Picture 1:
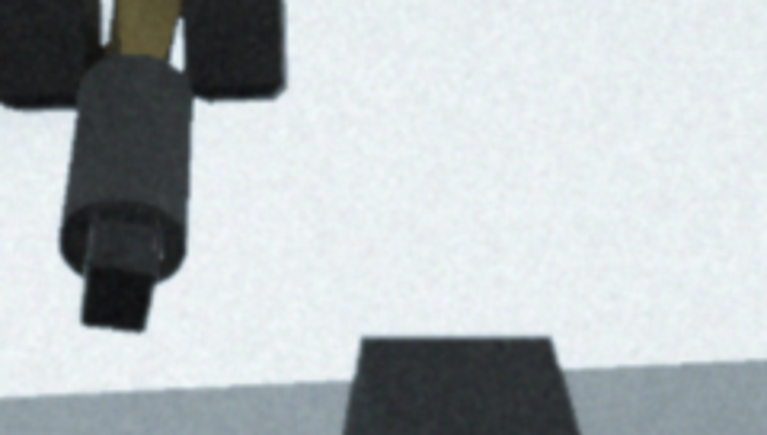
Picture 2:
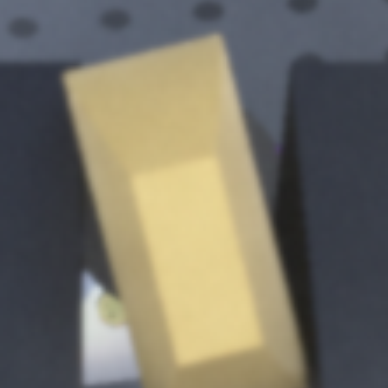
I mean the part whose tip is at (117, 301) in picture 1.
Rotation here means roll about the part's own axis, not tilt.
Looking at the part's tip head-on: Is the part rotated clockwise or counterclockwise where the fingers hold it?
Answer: Clockwise
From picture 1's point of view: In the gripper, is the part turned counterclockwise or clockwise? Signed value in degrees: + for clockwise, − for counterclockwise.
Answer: 14
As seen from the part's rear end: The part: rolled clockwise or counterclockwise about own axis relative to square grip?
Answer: Counterclockwise
